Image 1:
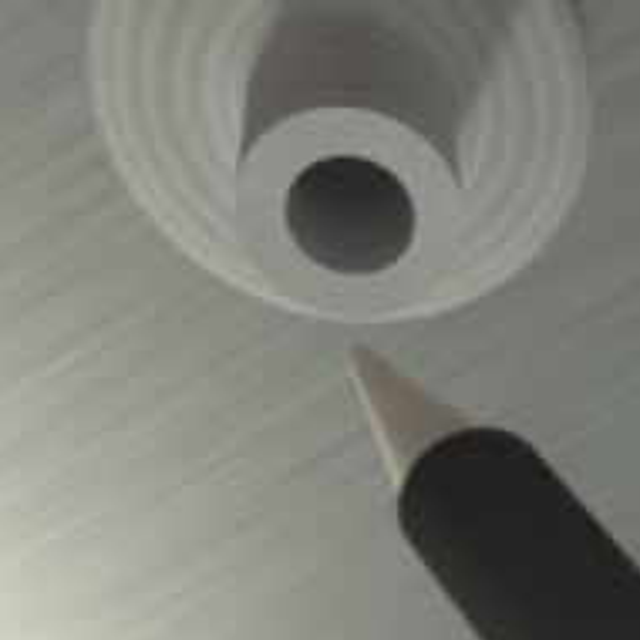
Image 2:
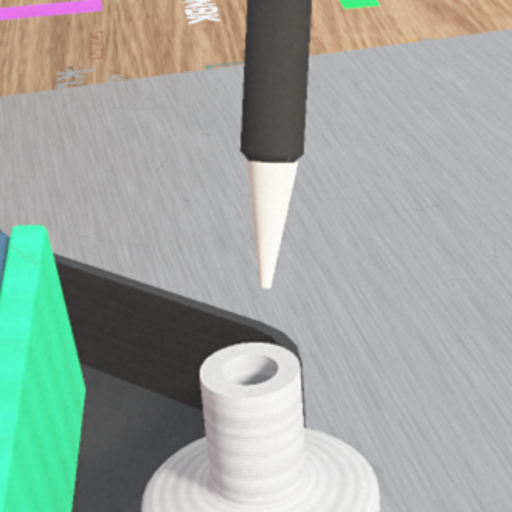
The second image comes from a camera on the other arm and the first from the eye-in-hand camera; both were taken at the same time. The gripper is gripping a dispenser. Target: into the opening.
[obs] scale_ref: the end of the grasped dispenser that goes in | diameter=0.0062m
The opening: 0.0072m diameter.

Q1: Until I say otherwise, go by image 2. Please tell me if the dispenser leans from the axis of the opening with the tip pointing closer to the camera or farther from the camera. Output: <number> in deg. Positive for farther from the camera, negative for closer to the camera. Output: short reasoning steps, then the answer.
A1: If it were straight, the dispenser would be seen about 61° from end-on
It's seen about 79° from end-on
Its rear end leans 79 - 61 = 18° farther from the camera, so its tip points closer to the camera
=> -18

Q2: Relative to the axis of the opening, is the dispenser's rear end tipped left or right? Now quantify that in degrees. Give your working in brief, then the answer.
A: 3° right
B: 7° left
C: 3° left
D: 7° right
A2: Tip at (265, 287)
30 mm back along its center line: (277, 36)
If it were straight, that would be at (247, 50)
The difference has a component of 32.9 px right
At about 8.77 px/mm, that's 32.9 / 8.77 = 3.8 mm
Its rear end leans asin(3.8 / 30) = 7° that way, so its tip points left
=> D

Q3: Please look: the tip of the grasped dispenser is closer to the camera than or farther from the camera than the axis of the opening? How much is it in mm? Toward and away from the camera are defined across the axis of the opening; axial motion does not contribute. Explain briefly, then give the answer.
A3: Image 2: tip at (265, 287), opening at (249, 369)
Image 1: tip at (358, 355), opening at (350, 216)
Let g be the gap along the axis, d the offset away from image 2's camera, and s the offset to the right in image 2
s ≈ 2.7 mm
In image 2 it looks 9.7 mm out along the axis: 0.84 g + 0.54 d - 0.01 s = 9.7
In image 1 it looks 0.4 mm across the axis (right is positive): 0.89 d + 0.45 s = 0.4
Solving: g = 12.2 mm, d = -0.9 mm
=> closer, 0.9 mm
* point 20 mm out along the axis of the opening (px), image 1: (350, 374)
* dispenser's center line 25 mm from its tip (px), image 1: (545, 587)
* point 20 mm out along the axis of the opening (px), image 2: (238, 227)
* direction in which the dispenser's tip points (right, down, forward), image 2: [-0.06, 0.99, 0.15]
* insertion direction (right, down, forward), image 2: [0.05, 0.89, 0.45]
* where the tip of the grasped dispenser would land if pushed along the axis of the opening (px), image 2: (271, 371)
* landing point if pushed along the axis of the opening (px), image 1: (358, 262)

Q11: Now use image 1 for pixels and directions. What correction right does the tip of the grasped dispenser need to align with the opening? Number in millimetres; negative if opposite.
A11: -0.4
